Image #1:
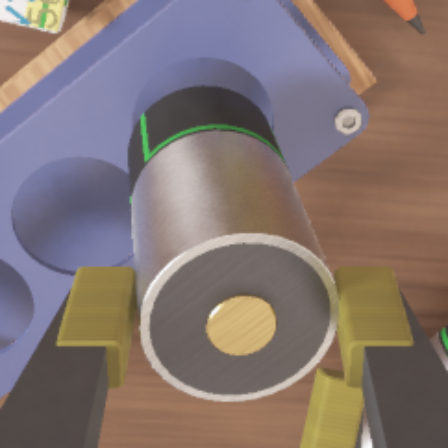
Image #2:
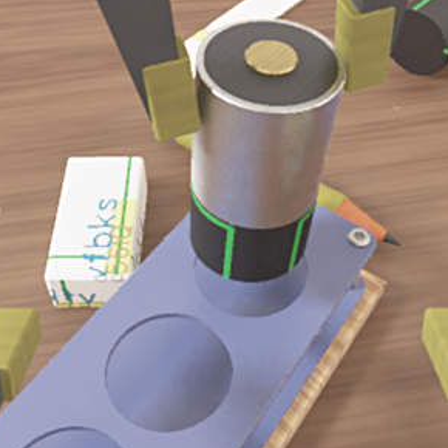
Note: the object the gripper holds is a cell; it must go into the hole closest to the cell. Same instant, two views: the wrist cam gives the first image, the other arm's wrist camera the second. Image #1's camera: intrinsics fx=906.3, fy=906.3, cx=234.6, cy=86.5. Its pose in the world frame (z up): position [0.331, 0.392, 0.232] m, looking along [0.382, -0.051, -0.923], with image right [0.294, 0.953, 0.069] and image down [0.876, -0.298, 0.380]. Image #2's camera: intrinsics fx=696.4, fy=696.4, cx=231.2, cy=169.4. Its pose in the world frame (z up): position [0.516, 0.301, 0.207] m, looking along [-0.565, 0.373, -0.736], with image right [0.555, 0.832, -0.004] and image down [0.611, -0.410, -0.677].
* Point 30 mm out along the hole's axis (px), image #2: (252, 202)
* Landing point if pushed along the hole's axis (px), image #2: (247, 267)
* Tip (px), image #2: (248, 234)
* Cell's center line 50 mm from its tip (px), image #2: (265, 99)
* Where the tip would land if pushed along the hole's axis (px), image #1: (199, 122)
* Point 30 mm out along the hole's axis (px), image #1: (208, 183)
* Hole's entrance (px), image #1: (203, 123)
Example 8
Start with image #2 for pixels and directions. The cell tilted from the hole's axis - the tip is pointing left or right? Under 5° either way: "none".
none
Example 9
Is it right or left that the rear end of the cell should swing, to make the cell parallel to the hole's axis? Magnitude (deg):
Left, 4°
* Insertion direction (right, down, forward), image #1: [-0.07, -0.38, 0.92]
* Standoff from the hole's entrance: 1.6 cm
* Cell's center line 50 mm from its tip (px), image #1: (232, 282)
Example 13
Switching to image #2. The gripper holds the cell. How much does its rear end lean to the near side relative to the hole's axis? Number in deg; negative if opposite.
-1
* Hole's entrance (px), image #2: (250, 267)
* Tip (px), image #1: (201, 153)
